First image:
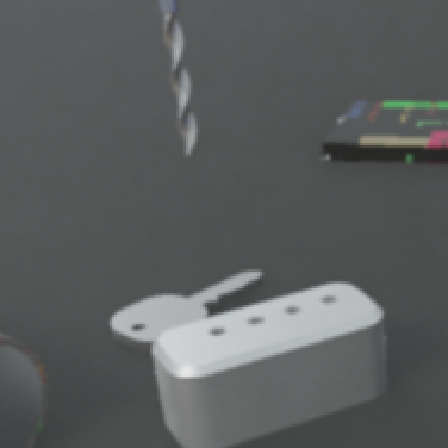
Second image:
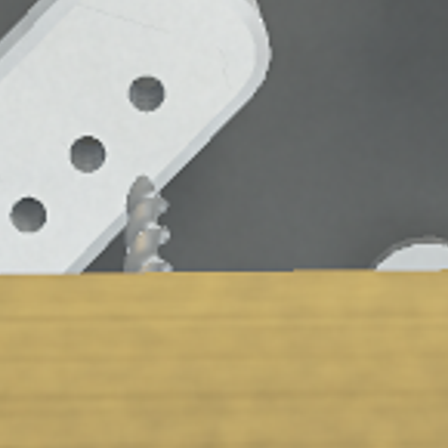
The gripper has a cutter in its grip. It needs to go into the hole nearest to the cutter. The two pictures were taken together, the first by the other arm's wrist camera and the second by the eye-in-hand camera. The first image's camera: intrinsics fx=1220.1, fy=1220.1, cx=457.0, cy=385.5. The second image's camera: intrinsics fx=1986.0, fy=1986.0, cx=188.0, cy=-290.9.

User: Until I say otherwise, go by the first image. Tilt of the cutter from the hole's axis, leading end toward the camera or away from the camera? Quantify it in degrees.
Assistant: 0°
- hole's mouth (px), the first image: (217, 331)
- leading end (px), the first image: (190, 151)
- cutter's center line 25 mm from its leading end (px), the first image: (171, 28)
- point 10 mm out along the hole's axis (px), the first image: (211, 291)
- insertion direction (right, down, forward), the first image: [0.03, 0.85, 0.52]
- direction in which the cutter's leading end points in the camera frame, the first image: [0.03, 0.85, 0.52]
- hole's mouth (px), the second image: (146, 93)
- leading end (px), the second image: (146, 194)
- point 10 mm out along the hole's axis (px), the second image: (146, 113)
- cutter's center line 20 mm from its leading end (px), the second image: (147, 262)
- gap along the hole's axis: 42.0 mm
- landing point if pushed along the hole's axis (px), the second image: (146, 93)
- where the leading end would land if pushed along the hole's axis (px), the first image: (217, 331)
